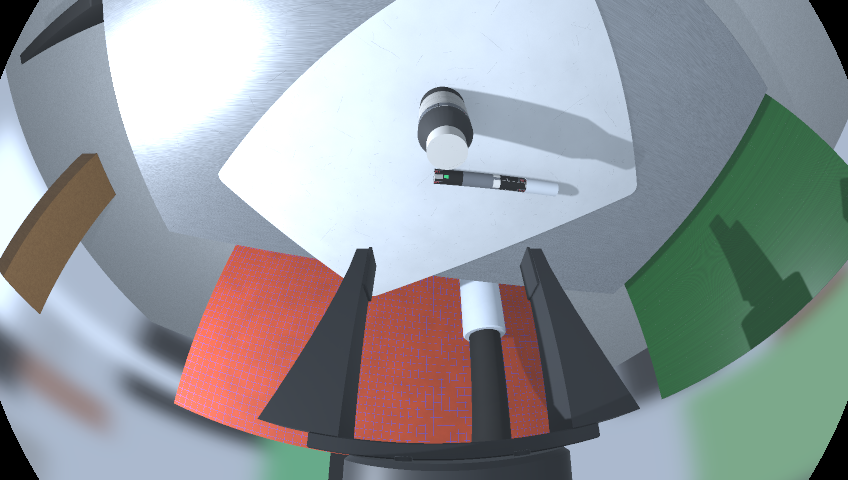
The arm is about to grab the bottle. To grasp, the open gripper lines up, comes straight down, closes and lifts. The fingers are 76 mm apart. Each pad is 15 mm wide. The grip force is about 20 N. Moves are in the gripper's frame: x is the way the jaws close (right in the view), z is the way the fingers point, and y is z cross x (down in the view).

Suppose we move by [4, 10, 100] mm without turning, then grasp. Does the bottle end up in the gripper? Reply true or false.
false

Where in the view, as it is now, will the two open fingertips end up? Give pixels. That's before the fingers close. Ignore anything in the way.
[399, 165] and [495, 166]

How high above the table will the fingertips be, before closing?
65 mm
